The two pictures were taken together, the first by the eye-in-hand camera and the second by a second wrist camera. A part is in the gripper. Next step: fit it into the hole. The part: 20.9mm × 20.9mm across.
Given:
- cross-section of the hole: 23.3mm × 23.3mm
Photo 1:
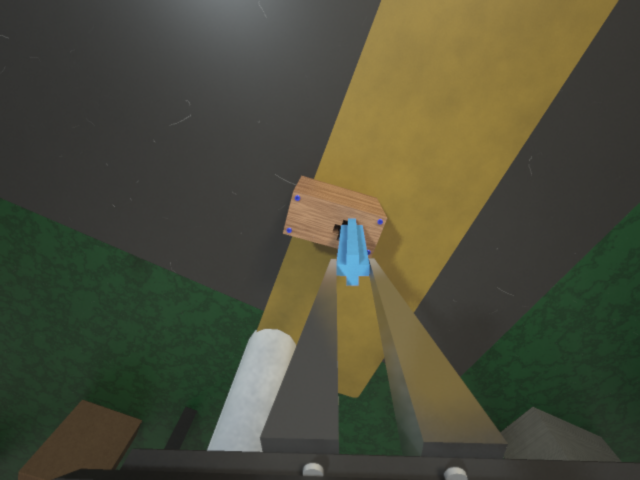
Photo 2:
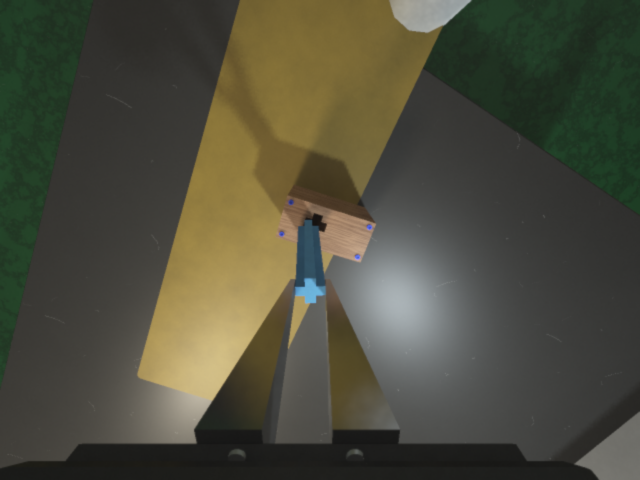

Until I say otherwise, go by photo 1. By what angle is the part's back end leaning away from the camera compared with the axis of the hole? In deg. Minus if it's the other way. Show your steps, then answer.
Leading end at (351, 228)
50 mm back along its center line: (352, 244)
If it were straight, that would be at (355, 251)
The difference has a component of 6.9 px closer to the camera
At about 1.09 px/mm, that's 6.9 / 1.09 = 6.3 mm
Its back end leans asin(6.3 / 50) = 7° that way, so its leading end points farther from the camera
=> -7

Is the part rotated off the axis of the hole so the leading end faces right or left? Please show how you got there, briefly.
Leading end at (351, 228)
50 mm back along its center line: (352, 244)
If it were straight, that would be at (355, 251)
The difference has a component of 2.3 px left
At about 1.22 px/mm, that's 2.3 / 1.22 = 1.9 mm
Its back end leans asin(1.9 / 50) = 2° that way, so its leading end points right
=> right

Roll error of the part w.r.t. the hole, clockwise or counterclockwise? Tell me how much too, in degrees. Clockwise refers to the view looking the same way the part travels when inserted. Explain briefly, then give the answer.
Across its leading end, its midline runs from (341, 228) to (362, 228)
Matched to the hole, that would run from (341, 225) to (361, 232)
So it's rolled about 18° counterclockwise
=> counterclockwise, 18°

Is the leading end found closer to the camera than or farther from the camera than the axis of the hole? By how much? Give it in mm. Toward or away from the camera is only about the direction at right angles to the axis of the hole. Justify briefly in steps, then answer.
Photo 1: leading end at (351, 228), hole at (344, 231)
Photo 2: leading end at (308, 229), hole at (315, 224)
Let g be the gap along the axis, d the offset away from photo 1's camera, and s the offset to the right in photo 1
s ≈ 7.5 mm
In photo 1 it looks -1.8 mm out along the axis: 0.38 g + 0.93 d - 0.03 s = -1.8
In photo 2 it looks 5.2 mm out along the axis: 0.28 g - 0.95 d + 0.17 s = 5.2
Solving: g = 3.5 mm, d = -3.1 mm
=> closer, 3.1 mm
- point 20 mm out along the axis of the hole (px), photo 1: (345, 239)
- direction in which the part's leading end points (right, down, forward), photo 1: [0.10, -0.29, 0.95]
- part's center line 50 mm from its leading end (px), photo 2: (309, 252)
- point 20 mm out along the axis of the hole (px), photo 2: (314, 230)
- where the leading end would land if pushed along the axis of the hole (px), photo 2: (308, 228)
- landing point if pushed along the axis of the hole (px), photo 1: (351, 227)
